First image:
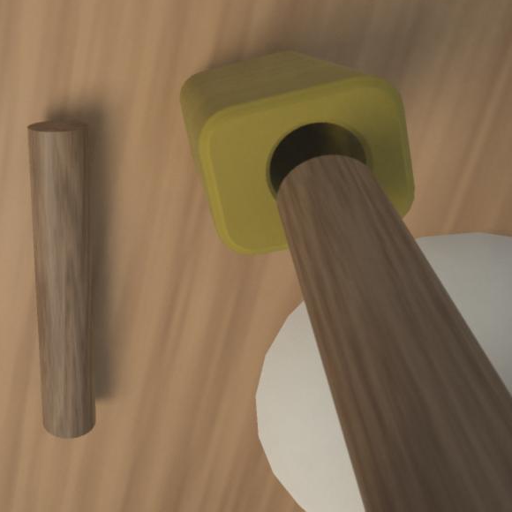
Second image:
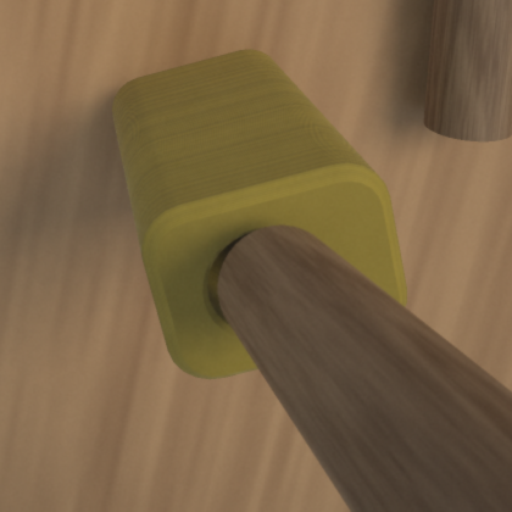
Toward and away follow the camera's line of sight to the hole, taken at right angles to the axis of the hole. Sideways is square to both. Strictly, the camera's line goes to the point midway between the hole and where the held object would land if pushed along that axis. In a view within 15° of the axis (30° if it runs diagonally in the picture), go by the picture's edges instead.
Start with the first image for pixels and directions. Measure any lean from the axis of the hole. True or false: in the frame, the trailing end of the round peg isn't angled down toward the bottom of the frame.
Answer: False

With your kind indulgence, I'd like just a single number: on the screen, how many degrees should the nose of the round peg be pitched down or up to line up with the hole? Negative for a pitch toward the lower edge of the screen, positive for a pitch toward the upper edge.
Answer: -12°

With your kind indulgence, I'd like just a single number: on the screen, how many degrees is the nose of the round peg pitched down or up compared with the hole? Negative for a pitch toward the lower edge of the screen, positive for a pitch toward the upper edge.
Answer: +12°

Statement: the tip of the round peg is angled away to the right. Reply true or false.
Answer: true

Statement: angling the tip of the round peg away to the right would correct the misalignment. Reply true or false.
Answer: false

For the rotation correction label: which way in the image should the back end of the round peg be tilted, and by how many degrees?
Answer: Right, 2°

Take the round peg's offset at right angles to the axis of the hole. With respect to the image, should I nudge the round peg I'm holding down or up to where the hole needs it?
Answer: up

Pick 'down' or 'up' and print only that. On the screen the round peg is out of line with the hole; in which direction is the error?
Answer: down
